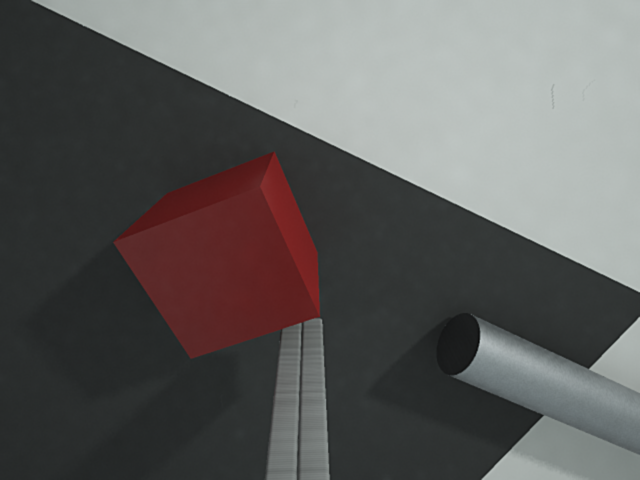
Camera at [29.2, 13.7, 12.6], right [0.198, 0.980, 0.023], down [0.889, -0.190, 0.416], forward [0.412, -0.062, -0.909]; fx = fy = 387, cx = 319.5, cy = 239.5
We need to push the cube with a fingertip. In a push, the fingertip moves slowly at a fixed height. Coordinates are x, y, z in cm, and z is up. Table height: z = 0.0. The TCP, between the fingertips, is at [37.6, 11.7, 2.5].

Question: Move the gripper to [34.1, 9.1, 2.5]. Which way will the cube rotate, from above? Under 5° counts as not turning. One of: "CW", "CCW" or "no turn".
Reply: CW
